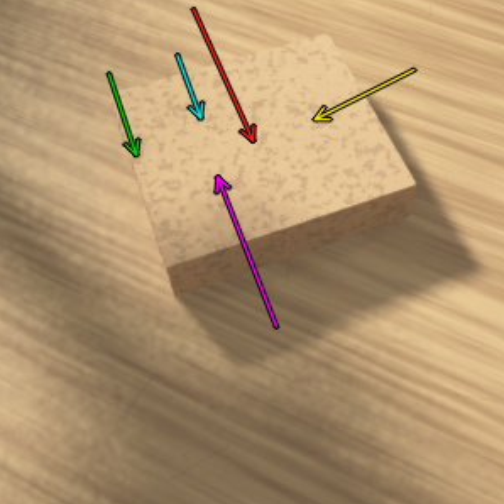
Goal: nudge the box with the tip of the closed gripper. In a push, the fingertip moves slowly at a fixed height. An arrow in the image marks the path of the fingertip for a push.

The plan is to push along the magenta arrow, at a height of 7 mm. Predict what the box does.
It slides, and turns clockwise by about 20° (seen from above).
